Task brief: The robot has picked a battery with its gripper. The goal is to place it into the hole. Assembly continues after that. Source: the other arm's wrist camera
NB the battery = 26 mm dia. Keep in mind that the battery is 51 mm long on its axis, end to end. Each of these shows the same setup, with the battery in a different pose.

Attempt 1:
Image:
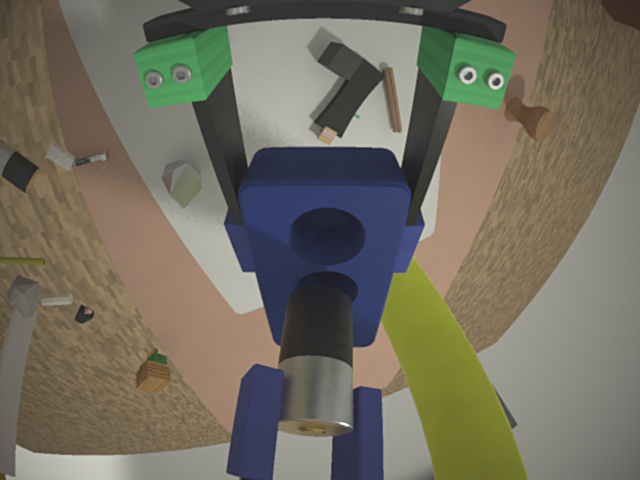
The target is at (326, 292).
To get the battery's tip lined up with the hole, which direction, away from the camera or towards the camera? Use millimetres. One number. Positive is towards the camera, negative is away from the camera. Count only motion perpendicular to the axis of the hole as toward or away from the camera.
-4.2
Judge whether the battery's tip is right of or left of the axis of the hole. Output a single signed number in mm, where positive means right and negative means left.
-2.7
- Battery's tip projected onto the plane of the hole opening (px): (319, 286)

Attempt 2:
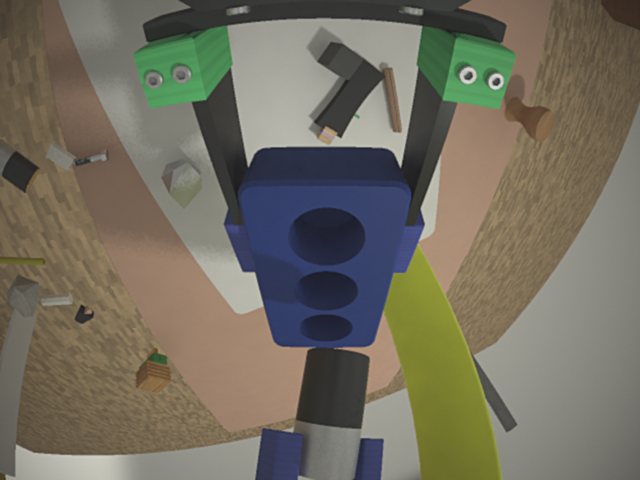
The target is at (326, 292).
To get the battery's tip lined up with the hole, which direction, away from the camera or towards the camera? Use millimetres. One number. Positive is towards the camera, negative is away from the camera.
10.3
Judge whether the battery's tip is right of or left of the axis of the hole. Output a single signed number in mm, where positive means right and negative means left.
4.8
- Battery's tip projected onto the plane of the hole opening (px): (337, 305)

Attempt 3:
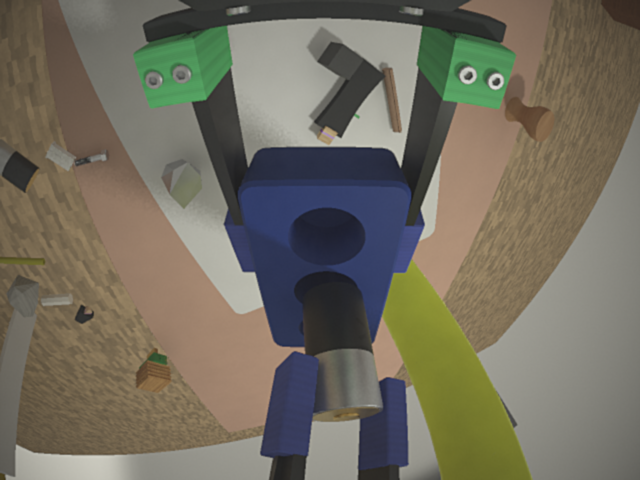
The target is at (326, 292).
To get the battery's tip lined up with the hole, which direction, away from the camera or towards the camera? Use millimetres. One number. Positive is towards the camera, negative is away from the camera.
1.4
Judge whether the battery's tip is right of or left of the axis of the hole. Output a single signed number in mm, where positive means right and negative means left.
2.7
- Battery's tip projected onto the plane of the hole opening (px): (332, 294)

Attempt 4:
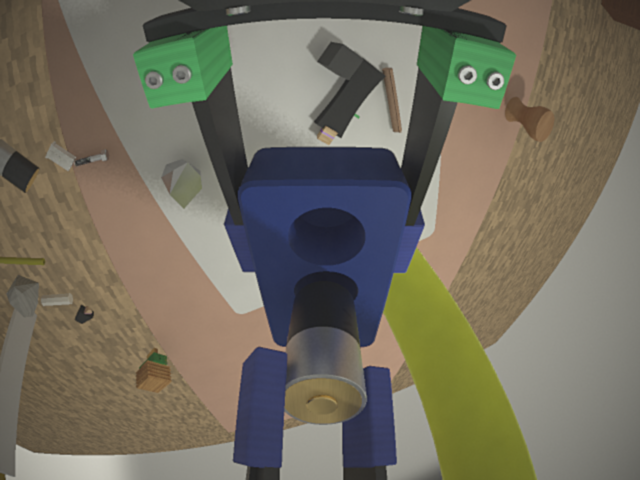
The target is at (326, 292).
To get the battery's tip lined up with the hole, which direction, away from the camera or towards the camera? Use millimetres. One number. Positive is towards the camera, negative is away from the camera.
2.0
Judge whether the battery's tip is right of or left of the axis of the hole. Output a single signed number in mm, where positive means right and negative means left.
-0.9
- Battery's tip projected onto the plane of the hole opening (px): (324, 295)

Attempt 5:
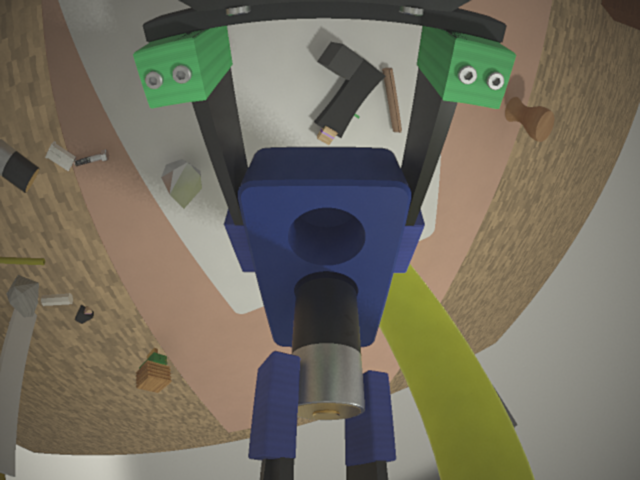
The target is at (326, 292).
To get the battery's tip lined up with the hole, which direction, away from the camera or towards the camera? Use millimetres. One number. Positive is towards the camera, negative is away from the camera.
0.0
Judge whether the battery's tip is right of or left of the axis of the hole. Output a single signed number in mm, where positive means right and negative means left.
0.0
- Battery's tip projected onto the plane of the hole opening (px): (326, 292)
